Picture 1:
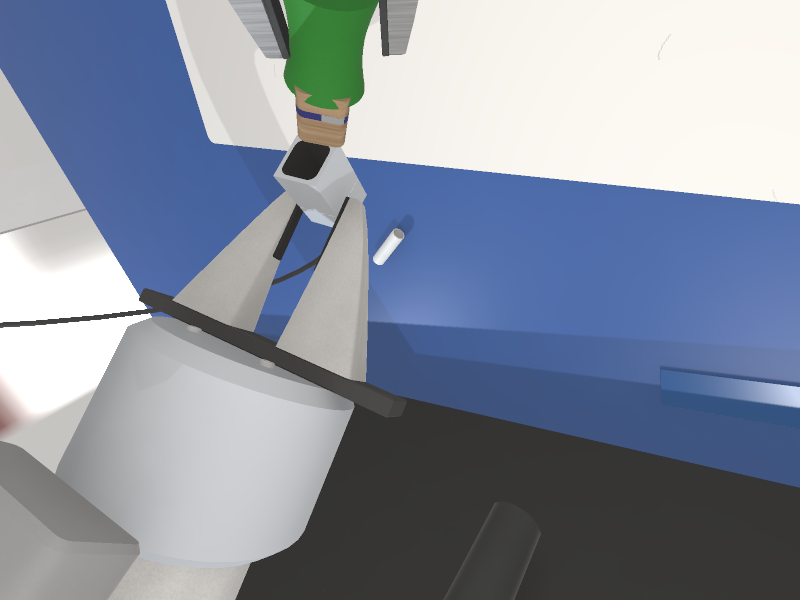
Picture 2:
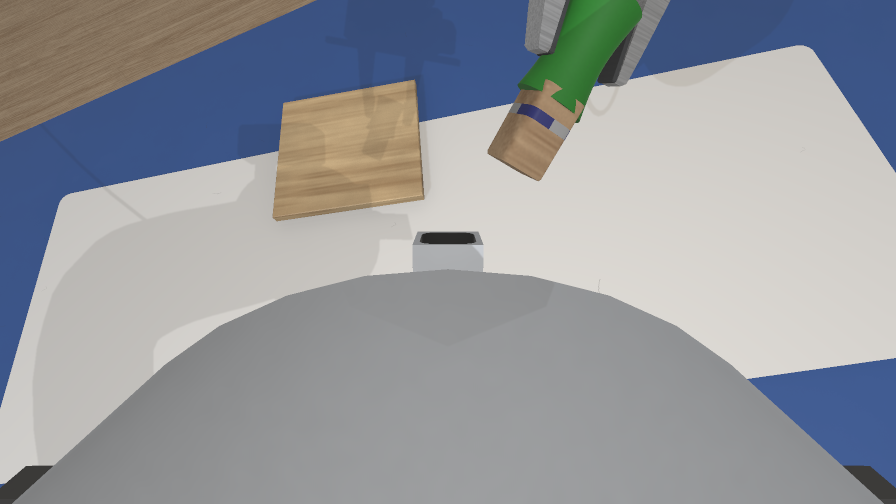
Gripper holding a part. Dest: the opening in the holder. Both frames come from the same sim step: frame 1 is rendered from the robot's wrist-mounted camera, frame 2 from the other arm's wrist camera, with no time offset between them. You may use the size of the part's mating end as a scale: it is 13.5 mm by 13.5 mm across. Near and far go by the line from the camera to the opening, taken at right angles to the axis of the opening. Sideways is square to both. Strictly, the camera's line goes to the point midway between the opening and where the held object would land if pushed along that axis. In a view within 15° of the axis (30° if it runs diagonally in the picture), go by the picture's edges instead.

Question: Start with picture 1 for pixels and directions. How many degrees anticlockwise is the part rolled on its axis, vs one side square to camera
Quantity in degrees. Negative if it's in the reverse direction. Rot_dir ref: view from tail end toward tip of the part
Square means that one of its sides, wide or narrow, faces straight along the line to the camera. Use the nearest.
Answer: -4
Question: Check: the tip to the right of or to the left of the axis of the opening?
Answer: right
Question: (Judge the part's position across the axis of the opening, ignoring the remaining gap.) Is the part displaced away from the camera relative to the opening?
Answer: No
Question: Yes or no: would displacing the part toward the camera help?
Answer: No
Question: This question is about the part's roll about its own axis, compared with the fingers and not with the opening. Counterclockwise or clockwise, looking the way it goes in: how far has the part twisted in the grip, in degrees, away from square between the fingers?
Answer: clockwise, 6 degrees
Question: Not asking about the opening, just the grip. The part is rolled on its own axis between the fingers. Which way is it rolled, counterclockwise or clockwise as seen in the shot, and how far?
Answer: Clockwise, 6°
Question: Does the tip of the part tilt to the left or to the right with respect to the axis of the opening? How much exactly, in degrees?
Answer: left, 17 degrees
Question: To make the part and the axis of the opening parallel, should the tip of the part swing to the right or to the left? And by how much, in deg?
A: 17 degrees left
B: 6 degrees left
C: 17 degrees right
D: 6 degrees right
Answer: C
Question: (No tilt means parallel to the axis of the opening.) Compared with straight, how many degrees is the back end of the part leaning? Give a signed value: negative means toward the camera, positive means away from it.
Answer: -24°
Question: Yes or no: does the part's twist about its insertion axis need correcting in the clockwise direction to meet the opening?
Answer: Yes
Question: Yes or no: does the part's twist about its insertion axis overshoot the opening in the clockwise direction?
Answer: No
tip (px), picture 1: (323, 124)
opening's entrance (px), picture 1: (305, 159)
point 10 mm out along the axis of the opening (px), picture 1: (291, 139)
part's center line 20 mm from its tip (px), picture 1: (325, 76)
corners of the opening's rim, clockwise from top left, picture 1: (298, 138), (333, 145), (313, 181), (278, 173)
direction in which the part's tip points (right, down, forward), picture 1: [-0.21, 0.15, 0.96]
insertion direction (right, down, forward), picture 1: [0.24, 0.35, 0.91]
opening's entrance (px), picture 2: (447, 237)
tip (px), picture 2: (512, 167)
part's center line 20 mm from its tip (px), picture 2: (551, 98)
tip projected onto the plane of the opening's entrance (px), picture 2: (509, 237)
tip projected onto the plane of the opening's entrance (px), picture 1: (347, 168)
